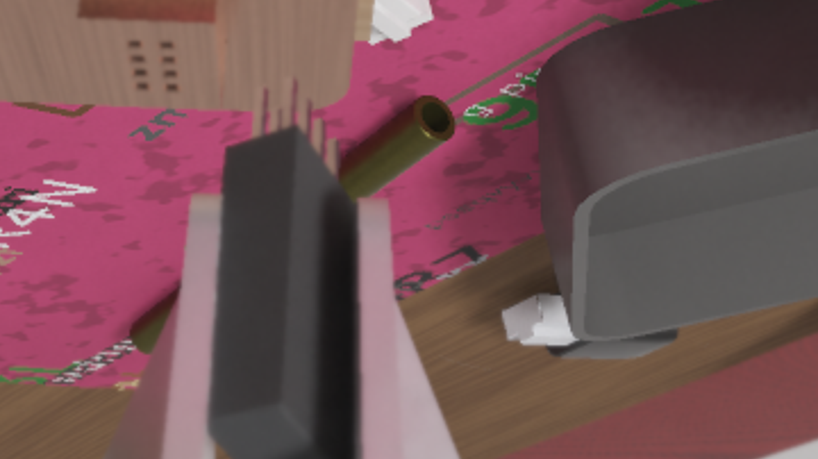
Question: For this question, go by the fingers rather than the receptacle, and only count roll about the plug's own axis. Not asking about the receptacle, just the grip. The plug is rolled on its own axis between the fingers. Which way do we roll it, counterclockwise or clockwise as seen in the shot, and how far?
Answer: Clockwise, 28°

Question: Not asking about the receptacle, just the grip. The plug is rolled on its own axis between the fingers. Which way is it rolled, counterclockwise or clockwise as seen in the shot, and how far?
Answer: Counterclockwise, 28°

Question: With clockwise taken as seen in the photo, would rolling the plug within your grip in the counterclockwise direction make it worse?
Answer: Yes

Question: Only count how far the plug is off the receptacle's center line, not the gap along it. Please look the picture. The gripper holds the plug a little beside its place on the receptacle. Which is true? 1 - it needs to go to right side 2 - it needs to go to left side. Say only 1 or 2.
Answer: 2

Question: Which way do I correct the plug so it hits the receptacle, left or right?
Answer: left

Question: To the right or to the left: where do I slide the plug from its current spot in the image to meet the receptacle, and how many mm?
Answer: To the left, 11.9 mm

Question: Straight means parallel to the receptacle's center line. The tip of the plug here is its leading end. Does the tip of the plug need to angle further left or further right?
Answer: Further left

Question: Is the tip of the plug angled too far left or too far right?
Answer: Too far right

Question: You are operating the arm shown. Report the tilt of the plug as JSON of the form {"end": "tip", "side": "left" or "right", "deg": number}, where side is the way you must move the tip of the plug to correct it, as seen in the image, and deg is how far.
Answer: {"end": "tip", "side": "left", "deg": 2}

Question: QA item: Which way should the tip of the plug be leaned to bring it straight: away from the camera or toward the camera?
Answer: The tip should be leaned 19° toward the camera.

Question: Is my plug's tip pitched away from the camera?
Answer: Yes.

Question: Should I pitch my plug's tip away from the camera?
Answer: No.

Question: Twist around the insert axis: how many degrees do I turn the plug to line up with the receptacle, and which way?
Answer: 28°, clockwise

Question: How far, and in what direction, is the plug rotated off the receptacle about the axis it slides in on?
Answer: 28 degrees counterclockwise

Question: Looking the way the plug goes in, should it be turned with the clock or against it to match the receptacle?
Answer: With it

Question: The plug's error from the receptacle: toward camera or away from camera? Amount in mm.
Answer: Toward camera, 2.2 mm.

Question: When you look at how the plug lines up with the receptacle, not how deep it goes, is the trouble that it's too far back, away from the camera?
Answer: No
